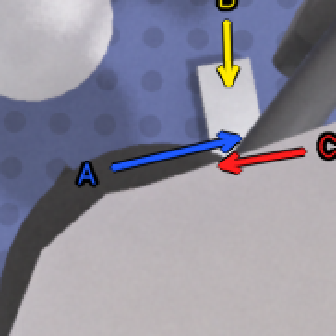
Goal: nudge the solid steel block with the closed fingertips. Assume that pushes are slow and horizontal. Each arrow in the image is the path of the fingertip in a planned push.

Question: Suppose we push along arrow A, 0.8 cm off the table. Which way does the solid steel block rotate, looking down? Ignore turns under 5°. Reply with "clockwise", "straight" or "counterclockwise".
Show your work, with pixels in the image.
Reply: The push goes from [113, 167] to [236, 138].
In the image, it goes mostly right.
The center of mass is at [231, 113].
The push's line passes below the center of mass.
Pushing right, below the center of mass, turns it counterclockwise.
Answer: counterclockwise
